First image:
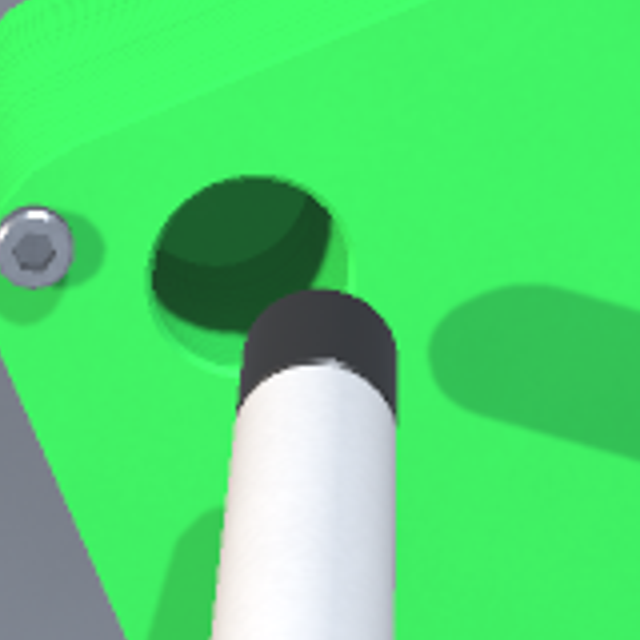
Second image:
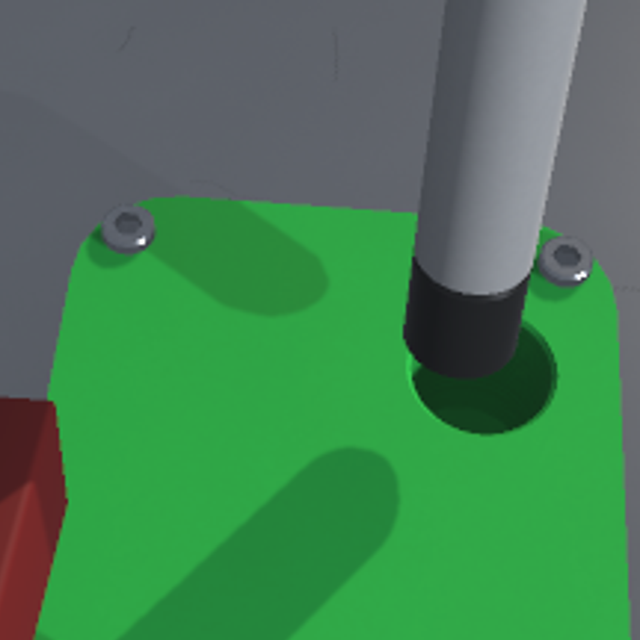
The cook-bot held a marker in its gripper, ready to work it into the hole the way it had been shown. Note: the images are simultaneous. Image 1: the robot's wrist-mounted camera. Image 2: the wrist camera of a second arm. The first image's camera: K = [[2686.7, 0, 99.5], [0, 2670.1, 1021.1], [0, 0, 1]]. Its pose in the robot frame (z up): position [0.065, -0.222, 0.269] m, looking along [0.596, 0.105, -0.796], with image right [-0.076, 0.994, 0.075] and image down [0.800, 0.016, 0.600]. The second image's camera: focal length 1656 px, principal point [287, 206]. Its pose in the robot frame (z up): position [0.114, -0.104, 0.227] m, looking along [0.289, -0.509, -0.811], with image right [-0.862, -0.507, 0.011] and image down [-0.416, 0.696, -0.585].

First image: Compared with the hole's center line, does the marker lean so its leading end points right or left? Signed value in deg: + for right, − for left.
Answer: 10
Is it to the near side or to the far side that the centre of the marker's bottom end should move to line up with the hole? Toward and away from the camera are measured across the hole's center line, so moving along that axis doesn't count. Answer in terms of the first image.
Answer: Near side
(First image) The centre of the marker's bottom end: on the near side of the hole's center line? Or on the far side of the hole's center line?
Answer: Far side
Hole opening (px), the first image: [251, 278]
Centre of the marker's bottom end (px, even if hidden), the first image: [320, 355]
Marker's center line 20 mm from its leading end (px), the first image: [311, 489]
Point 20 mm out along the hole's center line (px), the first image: [286, 388]
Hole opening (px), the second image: [481, 369]
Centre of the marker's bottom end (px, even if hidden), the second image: [458, 341]
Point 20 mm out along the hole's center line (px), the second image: [504, 262]
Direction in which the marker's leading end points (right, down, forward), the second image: [-0.04, 0.71, 0.70]
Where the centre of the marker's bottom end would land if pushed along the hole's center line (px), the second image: [449, 390]
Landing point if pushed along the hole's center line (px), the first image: [301, 302]
